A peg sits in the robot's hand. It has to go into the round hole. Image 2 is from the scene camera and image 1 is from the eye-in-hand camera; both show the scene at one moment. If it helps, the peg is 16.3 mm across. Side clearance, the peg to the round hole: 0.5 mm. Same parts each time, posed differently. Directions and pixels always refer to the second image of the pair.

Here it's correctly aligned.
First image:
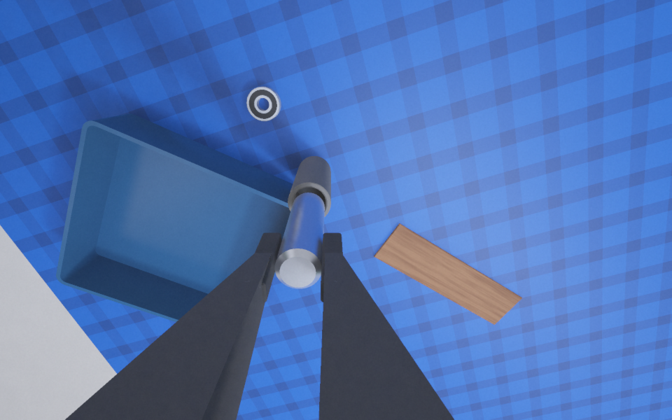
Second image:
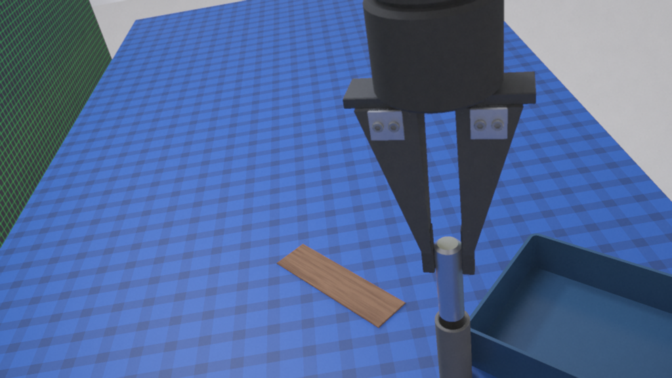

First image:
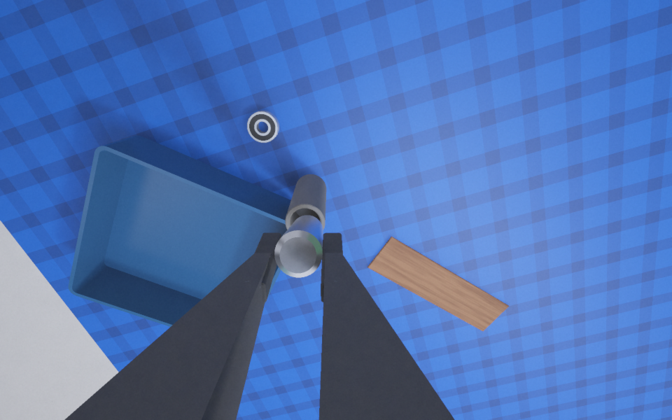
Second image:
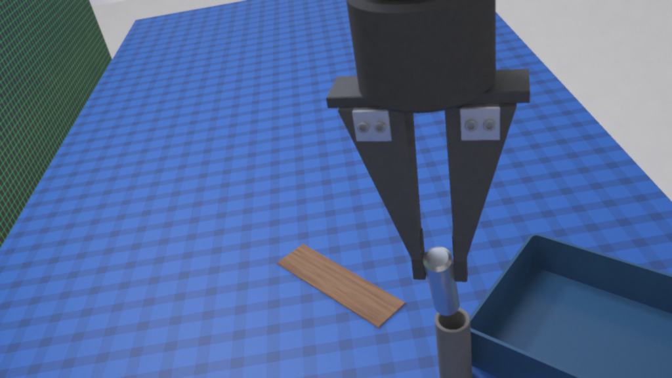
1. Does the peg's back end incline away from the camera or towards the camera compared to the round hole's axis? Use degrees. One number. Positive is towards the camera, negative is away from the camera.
+18
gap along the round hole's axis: 15.6 mm

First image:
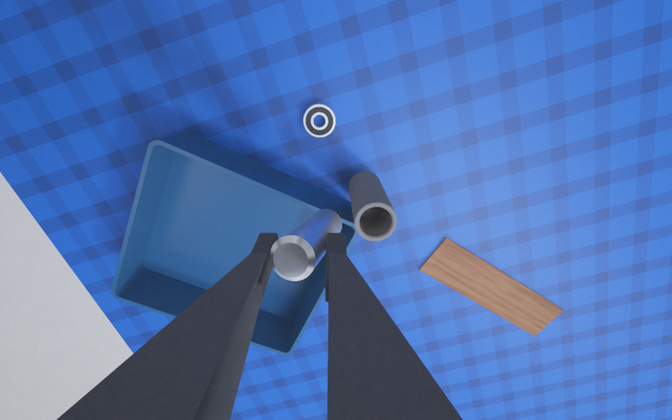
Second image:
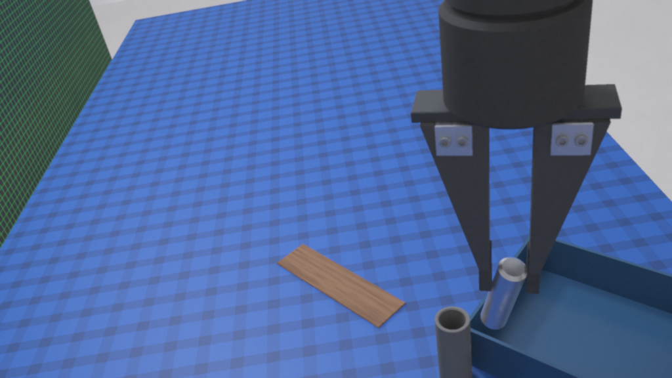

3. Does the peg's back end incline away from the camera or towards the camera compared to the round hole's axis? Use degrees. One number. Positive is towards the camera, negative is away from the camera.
+14
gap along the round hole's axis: 3.0 mm

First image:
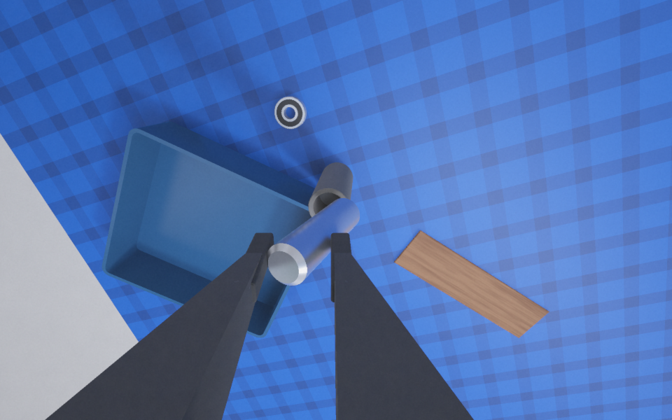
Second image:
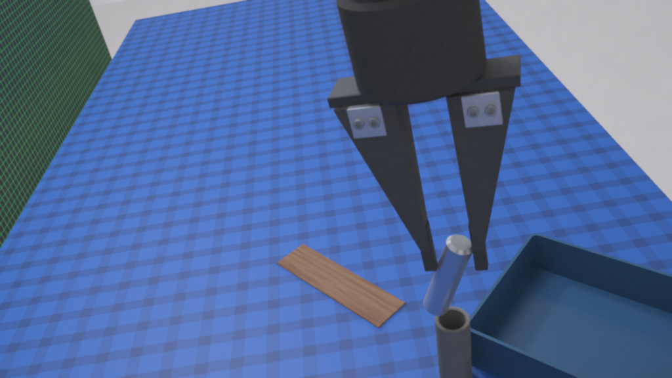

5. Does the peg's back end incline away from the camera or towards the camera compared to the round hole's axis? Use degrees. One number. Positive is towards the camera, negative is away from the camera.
+5
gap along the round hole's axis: 12.9 mm

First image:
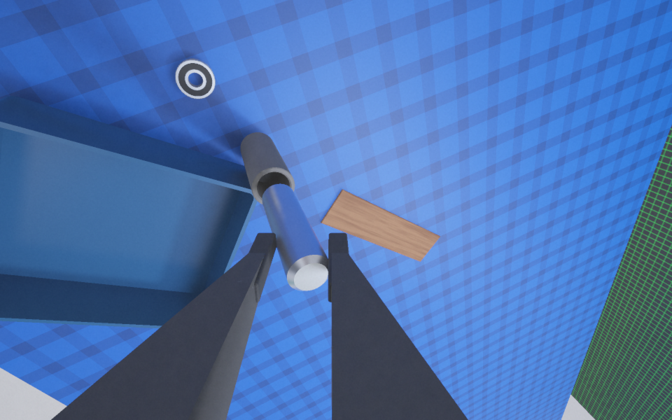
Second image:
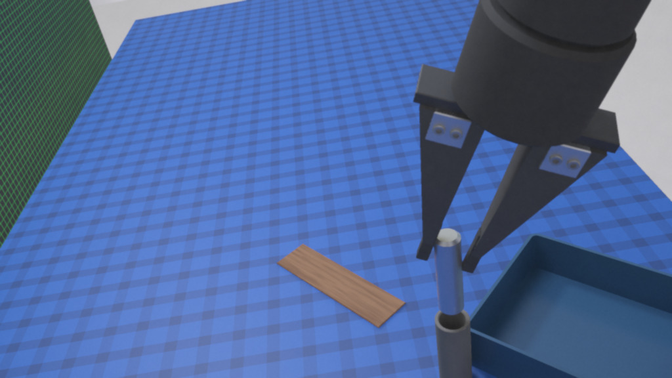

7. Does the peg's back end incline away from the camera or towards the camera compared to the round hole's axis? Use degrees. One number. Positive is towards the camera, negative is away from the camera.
0
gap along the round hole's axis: 10.6 mm

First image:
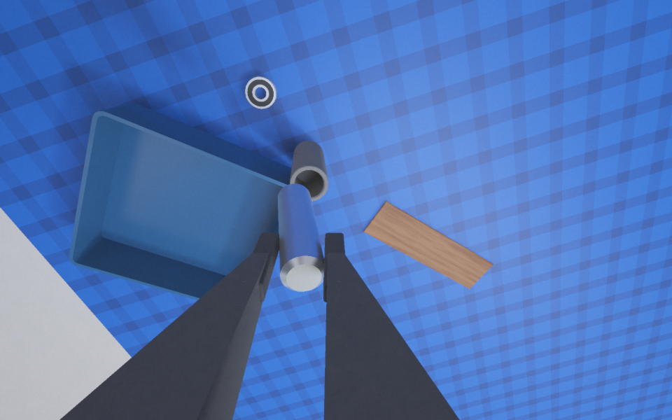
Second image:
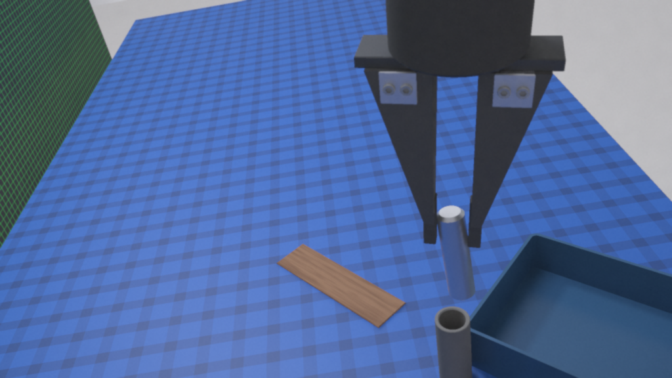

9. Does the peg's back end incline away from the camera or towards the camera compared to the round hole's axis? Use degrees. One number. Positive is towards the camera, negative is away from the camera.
-5
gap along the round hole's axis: 28.3 mm
